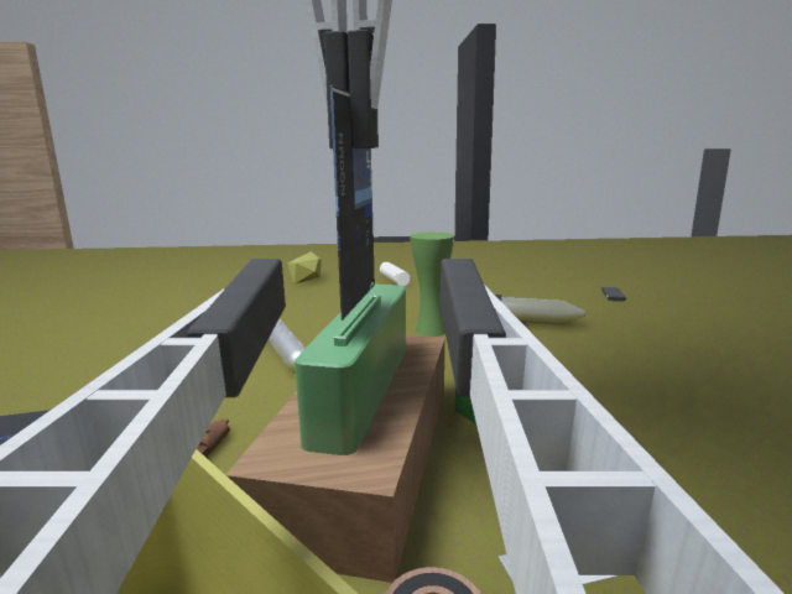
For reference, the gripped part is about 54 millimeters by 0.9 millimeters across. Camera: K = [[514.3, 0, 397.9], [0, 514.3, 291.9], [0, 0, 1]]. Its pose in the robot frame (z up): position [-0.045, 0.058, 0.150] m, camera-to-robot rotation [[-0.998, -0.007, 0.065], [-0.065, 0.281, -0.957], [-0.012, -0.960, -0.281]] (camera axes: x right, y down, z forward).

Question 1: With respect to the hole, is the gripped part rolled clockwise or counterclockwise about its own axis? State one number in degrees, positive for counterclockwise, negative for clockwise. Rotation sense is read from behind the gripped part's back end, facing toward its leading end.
+1

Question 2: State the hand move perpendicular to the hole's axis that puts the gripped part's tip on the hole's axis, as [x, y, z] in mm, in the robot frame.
[0.1, 0.1, 0.0]

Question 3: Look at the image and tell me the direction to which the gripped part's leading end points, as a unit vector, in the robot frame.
[0.00, 0.02, -1.00]

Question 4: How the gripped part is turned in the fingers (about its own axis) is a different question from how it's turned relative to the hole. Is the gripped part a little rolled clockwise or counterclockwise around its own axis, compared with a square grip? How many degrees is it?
0 deg

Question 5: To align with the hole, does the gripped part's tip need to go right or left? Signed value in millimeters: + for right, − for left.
-0.1

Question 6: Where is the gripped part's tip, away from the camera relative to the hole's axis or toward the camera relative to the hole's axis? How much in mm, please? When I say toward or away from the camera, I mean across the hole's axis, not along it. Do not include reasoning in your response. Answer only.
Away, 0.1 mm
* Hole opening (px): (360, 313)
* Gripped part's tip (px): (359, 301)
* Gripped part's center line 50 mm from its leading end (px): (355, 185)
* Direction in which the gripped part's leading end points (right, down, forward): [0.02, 0.96, 0.27]
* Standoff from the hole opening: 5.9 mm
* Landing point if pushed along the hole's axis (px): (360, 313)
